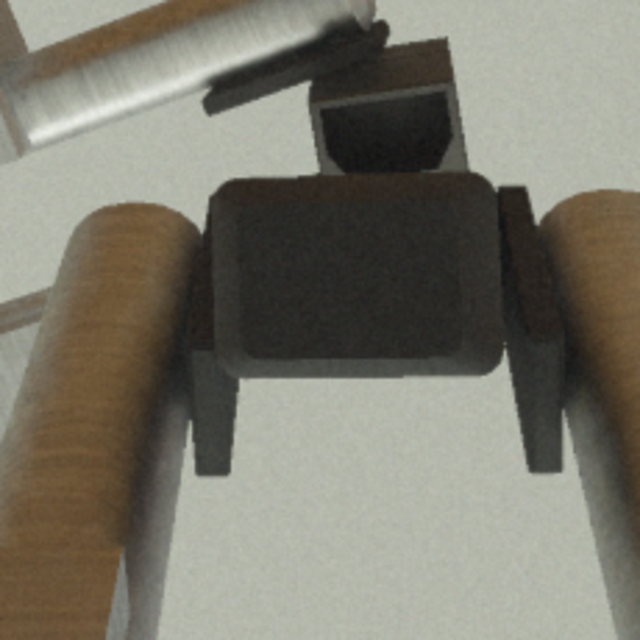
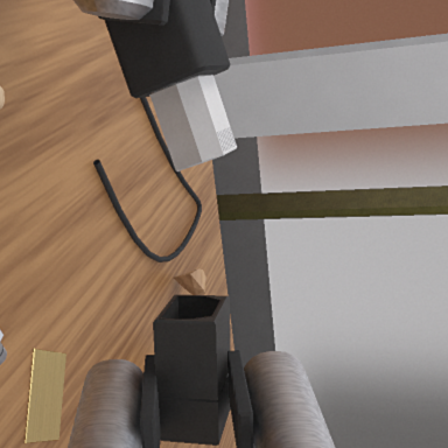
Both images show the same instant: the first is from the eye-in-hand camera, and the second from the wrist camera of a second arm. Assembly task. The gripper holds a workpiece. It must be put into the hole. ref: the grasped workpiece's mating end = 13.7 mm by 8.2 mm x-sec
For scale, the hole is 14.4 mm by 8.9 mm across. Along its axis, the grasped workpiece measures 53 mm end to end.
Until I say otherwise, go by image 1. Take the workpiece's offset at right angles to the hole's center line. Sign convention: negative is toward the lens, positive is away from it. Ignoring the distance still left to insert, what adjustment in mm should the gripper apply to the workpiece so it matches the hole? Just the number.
-3.9
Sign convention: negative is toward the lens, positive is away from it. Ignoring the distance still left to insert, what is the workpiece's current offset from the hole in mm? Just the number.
3.9
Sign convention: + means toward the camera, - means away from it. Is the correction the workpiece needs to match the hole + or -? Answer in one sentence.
The correction is +.
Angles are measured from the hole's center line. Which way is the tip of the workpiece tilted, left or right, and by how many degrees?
Right, 3.2 degrees
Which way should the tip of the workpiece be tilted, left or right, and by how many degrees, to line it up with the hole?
Left, 3.2 degrees
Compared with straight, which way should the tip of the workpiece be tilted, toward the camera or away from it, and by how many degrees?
Toward the camera, 16.9°
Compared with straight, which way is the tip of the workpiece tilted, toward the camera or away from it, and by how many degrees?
Away from the camera, 16.9°
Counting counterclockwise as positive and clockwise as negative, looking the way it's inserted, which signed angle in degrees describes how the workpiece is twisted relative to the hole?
-6.3°
